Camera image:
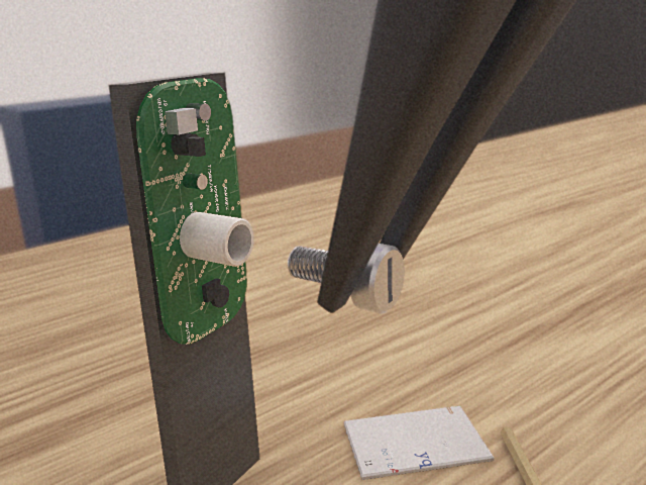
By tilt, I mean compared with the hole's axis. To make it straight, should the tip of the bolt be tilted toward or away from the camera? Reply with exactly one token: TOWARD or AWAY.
TOWARD

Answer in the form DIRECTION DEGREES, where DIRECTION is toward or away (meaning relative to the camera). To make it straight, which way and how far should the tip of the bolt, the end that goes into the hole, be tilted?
toward 3

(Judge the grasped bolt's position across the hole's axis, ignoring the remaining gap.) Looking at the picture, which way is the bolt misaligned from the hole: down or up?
Down

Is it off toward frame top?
No

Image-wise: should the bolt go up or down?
Up

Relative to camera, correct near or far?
Near

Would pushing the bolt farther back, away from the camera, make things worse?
Yes
